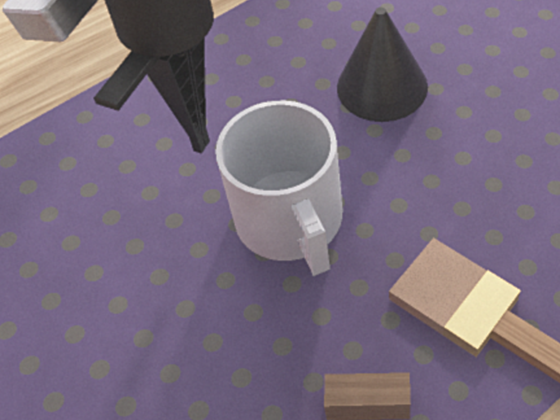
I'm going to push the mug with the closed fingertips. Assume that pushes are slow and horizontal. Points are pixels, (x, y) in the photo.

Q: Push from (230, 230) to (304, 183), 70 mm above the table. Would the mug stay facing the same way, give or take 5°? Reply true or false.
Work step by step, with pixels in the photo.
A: In the photo, it goes mostly right.
The center of mass is at (286, 193). Projected to the push's height, it's at (281, 162).
The push's line passes below the center of mass.
Pushing right, below the center of mass, turns it counterclockwise.
Answer: false
